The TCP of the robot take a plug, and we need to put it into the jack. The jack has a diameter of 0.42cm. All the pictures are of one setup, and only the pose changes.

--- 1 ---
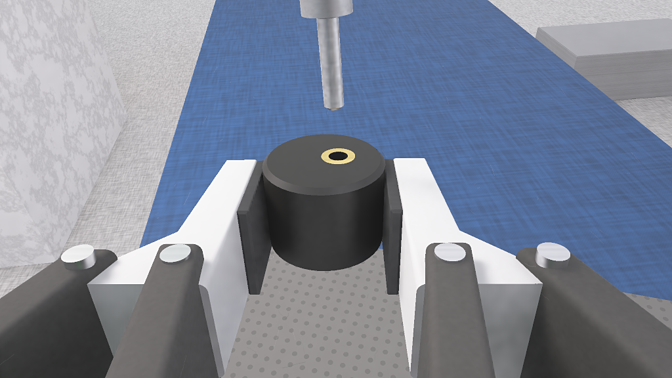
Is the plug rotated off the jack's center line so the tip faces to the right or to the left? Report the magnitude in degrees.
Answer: 3° right
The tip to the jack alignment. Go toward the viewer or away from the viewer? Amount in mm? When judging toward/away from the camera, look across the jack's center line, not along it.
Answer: 1.4 mm away
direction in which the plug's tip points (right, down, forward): [0.07, 0.86, 0.50]

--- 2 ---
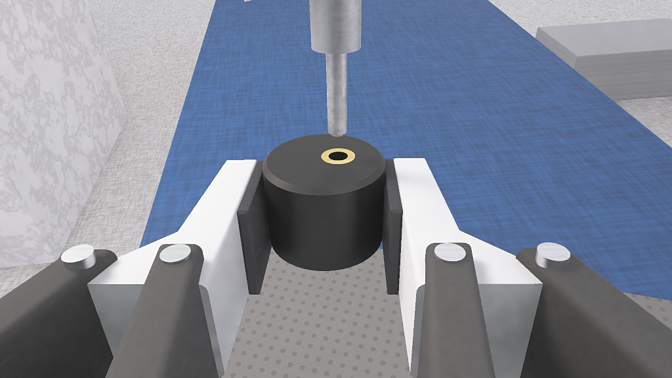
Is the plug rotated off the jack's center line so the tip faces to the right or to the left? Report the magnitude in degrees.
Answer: 0°
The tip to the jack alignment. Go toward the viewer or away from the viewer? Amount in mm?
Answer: 0.0 mm
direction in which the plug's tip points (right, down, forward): [0.02, 0.85, 0.52]

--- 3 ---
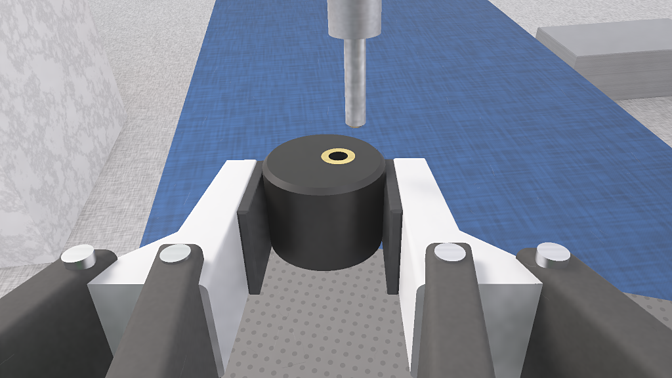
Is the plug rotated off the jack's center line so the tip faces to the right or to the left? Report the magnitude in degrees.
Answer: 1° right
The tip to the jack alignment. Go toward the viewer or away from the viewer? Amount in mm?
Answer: 3.5 mm away
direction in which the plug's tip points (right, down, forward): [0.03, 0.85, 0.53]

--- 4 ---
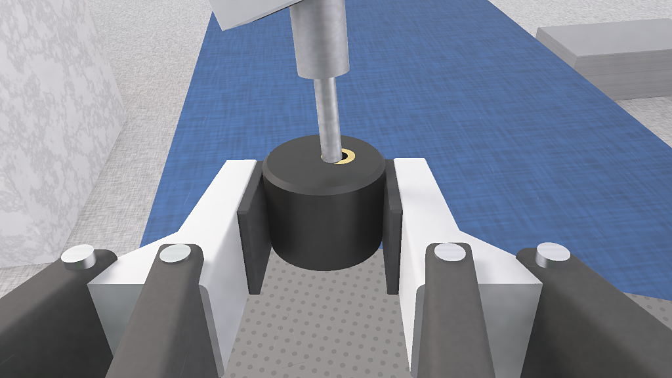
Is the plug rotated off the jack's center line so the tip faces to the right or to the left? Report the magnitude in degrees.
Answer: 4° right
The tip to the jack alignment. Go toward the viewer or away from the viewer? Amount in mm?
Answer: 7.3 mm away
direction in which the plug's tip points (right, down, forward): [0.09, 0.87, 0.49]

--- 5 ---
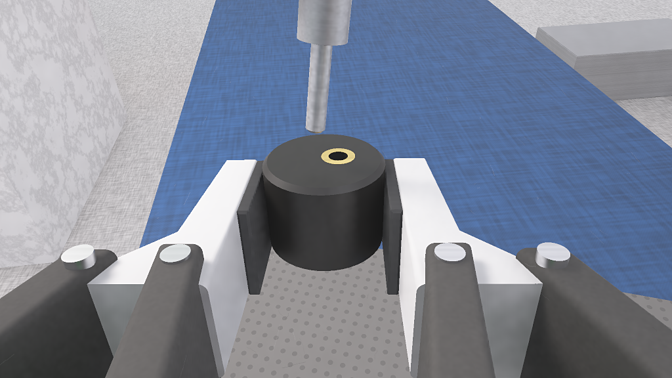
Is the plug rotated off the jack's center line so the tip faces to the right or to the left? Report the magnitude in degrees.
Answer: 7° left
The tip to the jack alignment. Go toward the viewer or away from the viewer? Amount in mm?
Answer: 2.6 mm away
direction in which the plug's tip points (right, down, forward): [-0.09, 0.87, 0.48]

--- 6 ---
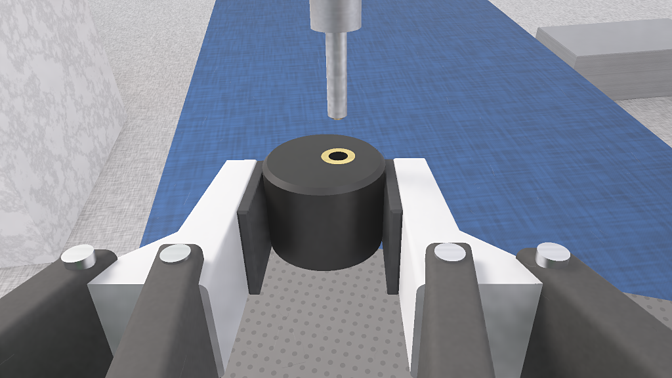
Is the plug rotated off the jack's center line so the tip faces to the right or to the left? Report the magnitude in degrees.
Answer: 0°
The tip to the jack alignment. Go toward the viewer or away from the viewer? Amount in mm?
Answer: 0.0 mm
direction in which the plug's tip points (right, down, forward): [0.02, 0.85, 0.52]
